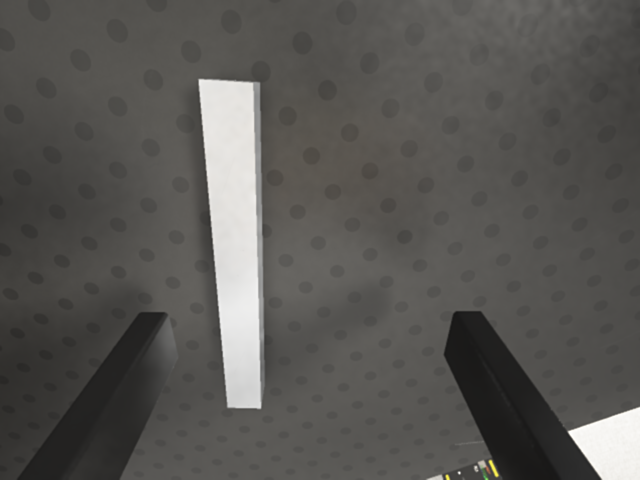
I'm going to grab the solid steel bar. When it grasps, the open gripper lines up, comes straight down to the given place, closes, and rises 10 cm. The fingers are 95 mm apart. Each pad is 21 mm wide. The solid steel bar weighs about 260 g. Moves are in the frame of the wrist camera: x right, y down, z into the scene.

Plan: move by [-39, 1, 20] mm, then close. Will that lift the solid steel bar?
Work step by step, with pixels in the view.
Open fingertips: [100, 324] and [335, 322]
Their height above the table: 17 mm
Way in: clear.
Between the pads: nothing. They close 3 mm short of it.
Answer: No

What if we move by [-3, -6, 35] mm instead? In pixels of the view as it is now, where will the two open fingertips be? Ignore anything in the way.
[203, 298] and [411, 297]
